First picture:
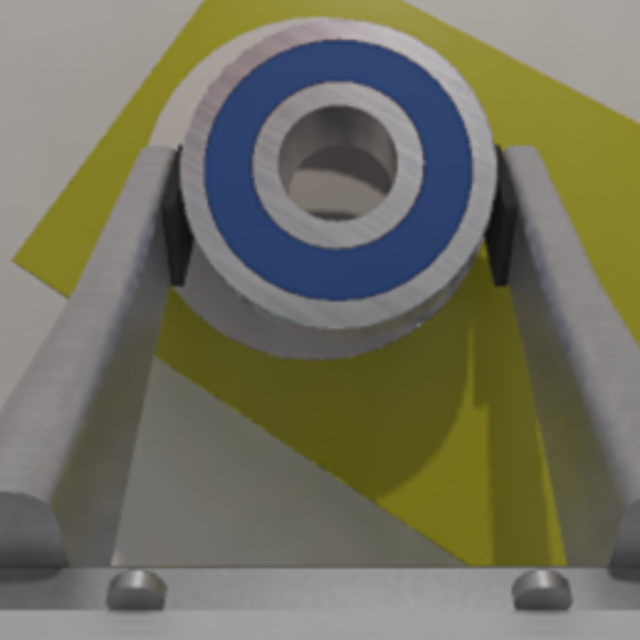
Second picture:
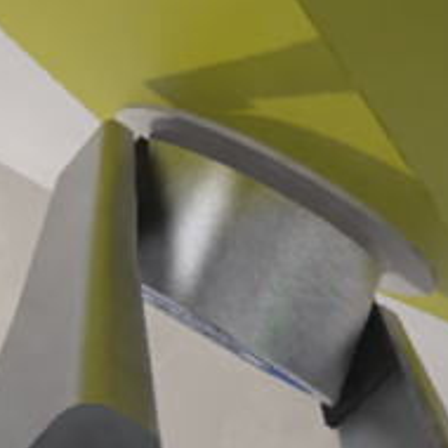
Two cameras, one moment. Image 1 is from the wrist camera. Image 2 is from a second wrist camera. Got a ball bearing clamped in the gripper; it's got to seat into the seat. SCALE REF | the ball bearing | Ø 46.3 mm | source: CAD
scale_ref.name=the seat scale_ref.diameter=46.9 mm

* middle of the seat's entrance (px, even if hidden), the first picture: [317, 173]
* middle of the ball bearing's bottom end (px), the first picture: [341, 195]
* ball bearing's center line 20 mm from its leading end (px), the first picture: [337, 161]
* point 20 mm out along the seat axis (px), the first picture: [314, 138]
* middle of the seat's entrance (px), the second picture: [262, 202]
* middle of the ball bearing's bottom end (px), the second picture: [248, 210]
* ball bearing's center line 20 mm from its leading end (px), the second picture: [196, 325]
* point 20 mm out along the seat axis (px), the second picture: [211, 310]
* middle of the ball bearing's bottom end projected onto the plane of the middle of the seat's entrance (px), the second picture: [257, 191]
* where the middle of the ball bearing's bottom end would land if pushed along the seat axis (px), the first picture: [341, 199]
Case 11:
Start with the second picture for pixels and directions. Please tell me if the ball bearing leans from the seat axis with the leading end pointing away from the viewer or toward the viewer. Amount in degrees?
toward, 1°
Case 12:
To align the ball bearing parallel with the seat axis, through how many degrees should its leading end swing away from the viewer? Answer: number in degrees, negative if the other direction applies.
1
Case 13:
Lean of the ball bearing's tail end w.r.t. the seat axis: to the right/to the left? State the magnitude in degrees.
right, 1°
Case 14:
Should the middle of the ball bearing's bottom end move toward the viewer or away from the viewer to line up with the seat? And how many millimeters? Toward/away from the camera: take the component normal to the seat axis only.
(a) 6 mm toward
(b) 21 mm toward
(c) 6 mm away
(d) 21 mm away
c
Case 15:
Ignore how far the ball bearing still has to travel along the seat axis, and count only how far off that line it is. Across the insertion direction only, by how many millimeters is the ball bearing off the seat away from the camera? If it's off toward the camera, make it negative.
-6 mm
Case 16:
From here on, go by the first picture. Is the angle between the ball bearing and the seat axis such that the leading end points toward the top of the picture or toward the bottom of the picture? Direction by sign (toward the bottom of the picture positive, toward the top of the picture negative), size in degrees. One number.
0
